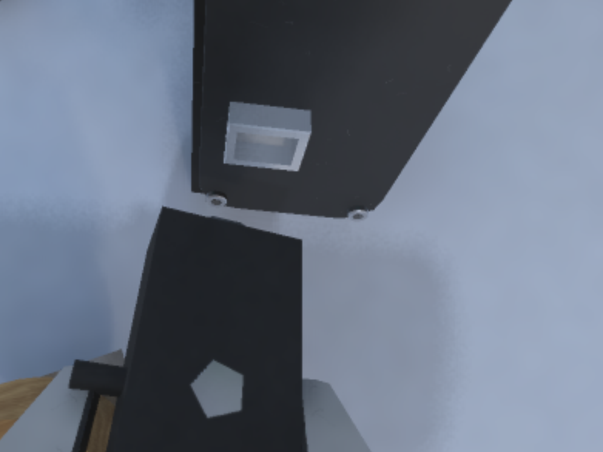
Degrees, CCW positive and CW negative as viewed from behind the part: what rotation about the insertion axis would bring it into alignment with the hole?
13°
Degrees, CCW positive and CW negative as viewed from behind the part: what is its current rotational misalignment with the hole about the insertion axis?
-13°
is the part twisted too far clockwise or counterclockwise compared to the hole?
clockwise
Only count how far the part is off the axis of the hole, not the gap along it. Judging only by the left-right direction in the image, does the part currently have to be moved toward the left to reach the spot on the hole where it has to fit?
No
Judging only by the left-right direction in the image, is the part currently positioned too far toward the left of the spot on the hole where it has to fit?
Yes
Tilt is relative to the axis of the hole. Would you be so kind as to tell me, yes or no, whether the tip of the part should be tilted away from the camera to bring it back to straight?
No
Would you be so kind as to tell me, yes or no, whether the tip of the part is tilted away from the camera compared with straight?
Yes
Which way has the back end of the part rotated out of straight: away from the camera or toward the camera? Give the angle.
Toward the camera, 3°
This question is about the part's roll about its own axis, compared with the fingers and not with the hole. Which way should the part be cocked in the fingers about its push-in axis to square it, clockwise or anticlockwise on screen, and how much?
anticlockwise, 13°
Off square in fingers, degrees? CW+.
+13°
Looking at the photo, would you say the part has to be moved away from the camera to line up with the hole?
No
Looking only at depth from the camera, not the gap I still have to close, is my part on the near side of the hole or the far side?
It's on the far side.
